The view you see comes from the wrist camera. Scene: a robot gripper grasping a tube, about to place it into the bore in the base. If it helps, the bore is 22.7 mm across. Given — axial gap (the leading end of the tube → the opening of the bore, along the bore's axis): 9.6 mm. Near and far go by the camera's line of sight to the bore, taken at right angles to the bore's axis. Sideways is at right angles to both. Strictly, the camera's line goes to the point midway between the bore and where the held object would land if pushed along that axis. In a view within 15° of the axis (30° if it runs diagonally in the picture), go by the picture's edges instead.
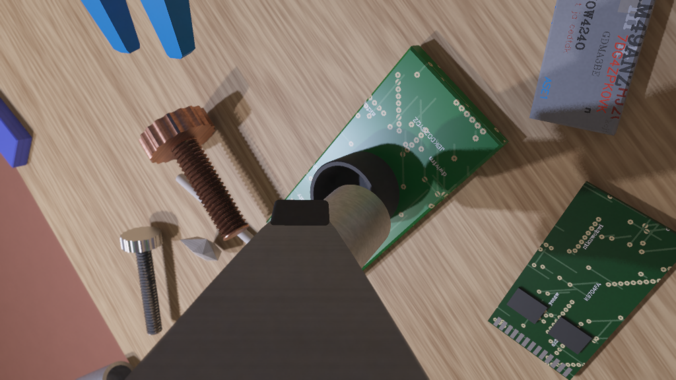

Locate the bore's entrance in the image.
[342, 200]
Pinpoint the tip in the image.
[358, 216]
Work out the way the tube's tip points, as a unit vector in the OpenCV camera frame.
[0.49, -0.43, 0.76]
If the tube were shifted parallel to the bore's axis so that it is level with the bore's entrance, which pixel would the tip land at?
[374, 207]
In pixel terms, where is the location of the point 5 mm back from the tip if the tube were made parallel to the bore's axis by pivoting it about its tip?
[348, 222]
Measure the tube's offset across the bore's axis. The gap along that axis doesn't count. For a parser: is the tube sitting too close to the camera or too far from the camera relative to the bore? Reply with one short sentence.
It is too close to the camera.
